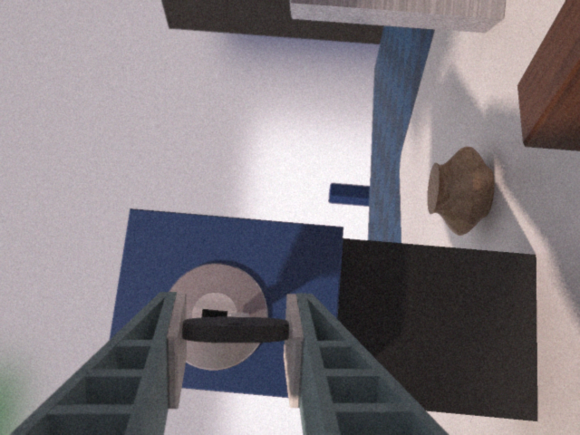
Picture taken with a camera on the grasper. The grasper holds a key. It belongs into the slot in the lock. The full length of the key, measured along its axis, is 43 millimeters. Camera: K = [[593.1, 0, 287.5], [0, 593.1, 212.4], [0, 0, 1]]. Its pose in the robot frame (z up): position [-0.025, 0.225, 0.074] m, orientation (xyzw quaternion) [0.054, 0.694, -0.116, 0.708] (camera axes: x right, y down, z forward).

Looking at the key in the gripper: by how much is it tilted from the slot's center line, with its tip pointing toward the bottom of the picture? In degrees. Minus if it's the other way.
-9
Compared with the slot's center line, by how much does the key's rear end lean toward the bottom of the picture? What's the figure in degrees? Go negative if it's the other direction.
9
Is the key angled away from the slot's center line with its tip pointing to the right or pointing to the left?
Left
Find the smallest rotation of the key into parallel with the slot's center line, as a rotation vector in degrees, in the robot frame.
[0, 6, 8]
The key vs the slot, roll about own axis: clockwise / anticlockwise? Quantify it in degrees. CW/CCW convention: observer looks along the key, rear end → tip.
Anticlockwise, 5 degrees
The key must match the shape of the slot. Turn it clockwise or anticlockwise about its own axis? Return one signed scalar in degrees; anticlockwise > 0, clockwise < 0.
-5
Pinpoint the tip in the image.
[236, 316]
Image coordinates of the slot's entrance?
[214, 315]
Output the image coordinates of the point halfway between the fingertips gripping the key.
[236, 325]
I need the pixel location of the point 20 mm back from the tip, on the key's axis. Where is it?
[236, 323]
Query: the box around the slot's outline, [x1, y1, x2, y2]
[201, 308, 228, 321]
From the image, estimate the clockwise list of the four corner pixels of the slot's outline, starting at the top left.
[202, 308], [228, 311], [226, 321], [201, 319]
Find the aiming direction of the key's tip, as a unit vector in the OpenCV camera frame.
[-0.08, 0.09, 0.99]
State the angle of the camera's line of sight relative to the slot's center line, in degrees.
9 degrees
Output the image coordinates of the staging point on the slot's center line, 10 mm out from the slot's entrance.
[209, 312]
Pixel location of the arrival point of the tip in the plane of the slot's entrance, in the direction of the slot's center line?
[237, 317]
